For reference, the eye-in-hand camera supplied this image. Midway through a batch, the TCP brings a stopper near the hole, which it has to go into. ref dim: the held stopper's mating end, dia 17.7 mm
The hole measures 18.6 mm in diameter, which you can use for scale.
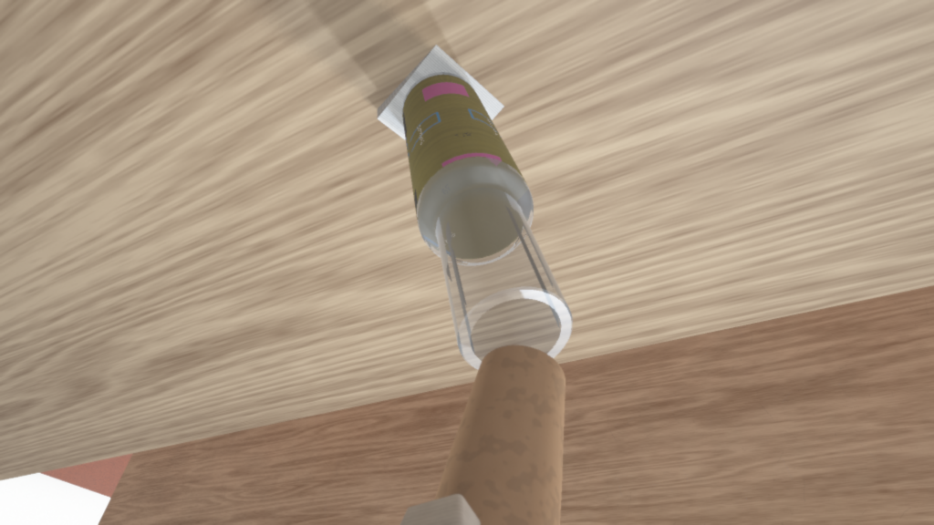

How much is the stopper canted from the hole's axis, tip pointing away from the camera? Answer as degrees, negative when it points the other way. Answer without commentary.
6
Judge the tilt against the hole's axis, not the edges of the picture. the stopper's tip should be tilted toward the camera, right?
yes
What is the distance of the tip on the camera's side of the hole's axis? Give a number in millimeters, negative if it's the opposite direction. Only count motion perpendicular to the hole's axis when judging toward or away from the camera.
-0.3
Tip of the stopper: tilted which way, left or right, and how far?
20° to the right
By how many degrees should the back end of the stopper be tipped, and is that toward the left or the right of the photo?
20°, toward the right.
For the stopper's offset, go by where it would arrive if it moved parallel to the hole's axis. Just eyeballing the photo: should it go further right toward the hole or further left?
It should go further right.
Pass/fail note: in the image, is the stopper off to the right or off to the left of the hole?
Off to the left
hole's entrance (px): (516, 335)
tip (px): (521, 377)
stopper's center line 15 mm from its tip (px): (508, 445)
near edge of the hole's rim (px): (505, 301)
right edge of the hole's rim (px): (560, 320)
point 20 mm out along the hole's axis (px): (543, 415)
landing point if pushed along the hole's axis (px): (509, 338)
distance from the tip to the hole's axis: 1.5 mm
